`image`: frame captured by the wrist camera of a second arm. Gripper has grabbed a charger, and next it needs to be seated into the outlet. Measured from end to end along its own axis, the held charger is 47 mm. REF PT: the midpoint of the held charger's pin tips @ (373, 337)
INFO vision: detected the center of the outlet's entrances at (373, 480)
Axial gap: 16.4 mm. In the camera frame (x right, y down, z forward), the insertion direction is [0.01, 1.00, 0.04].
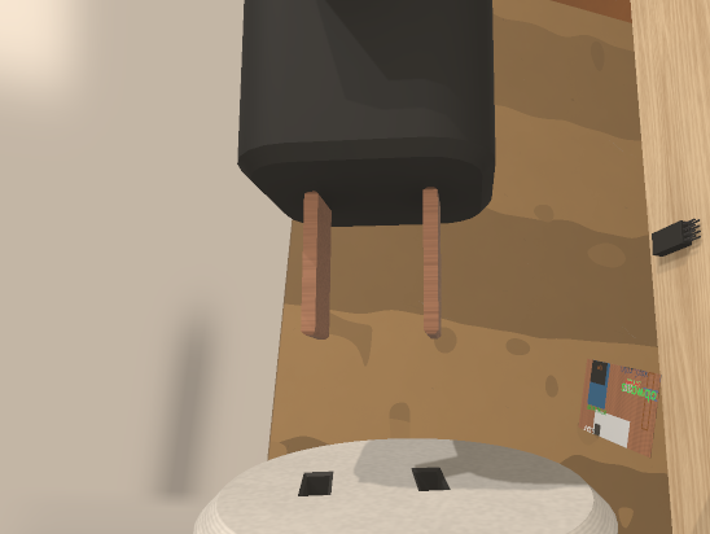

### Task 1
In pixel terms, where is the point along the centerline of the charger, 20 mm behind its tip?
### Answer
(375, 158)
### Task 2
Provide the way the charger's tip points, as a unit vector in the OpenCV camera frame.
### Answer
[0.00, 0.99, -0.14]
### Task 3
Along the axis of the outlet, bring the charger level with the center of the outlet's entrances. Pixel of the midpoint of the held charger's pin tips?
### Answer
(375, 488)
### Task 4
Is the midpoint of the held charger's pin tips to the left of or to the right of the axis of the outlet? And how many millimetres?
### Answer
0.2 mm right
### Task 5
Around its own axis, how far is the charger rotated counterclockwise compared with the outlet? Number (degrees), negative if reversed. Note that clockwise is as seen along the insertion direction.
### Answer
-11
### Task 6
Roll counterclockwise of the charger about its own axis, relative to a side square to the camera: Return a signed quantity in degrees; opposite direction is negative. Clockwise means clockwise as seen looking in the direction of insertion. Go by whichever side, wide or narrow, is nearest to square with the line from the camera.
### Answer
-9
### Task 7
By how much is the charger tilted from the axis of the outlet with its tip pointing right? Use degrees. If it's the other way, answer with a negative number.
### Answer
-1
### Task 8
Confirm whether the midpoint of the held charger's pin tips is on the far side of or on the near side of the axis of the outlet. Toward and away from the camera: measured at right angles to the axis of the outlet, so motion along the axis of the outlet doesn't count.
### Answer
Near side
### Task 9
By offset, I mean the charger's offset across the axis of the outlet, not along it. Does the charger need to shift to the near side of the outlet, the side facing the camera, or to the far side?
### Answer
far
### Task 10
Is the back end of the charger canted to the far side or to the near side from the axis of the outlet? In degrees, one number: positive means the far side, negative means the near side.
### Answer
10
